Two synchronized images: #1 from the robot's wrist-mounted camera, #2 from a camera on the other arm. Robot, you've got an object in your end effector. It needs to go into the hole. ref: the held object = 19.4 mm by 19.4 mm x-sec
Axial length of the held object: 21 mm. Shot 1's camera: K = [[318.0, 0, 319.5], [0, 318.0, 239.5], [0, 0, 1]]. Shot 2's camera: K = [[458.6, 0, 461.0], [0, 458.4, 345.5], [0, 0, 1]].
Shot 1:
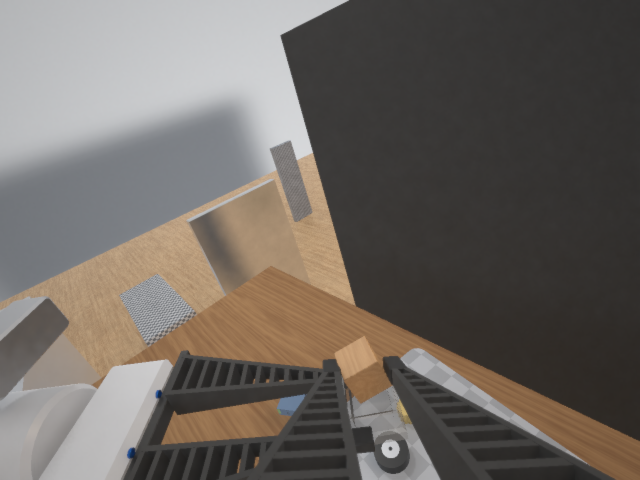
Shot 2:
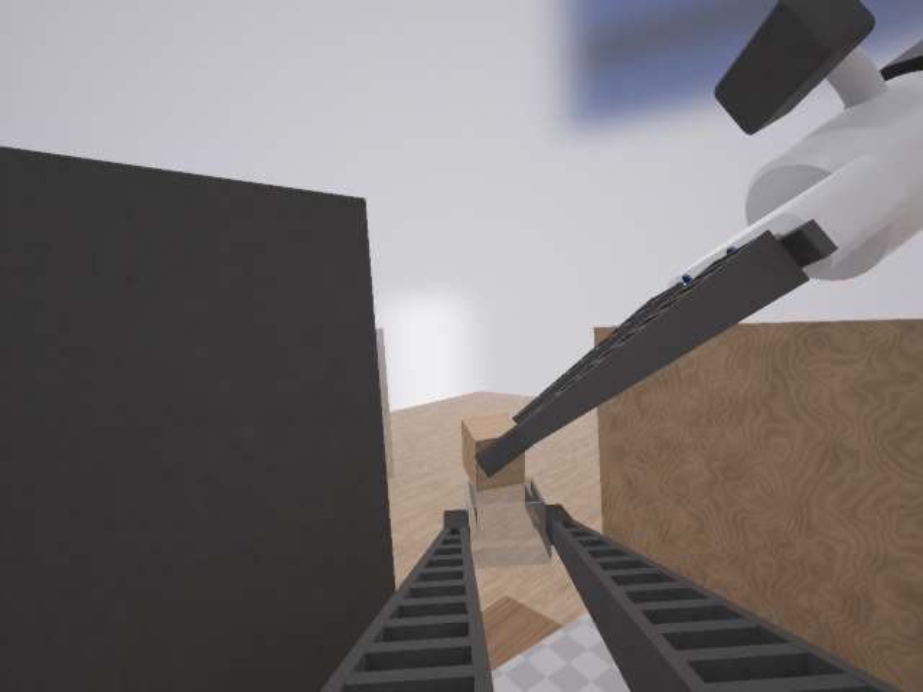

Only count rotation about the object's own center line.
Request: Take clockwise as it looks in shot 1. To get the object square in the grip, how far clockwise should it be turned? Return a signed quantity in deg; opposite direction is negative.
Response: 12
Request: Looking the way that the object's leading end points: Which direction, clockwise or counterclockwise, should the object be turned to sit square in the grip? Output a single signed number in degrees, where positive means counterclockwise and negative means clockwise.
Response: -12
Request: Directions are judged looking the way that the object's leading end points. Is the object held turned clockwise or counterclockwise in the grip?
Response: counterclockwise
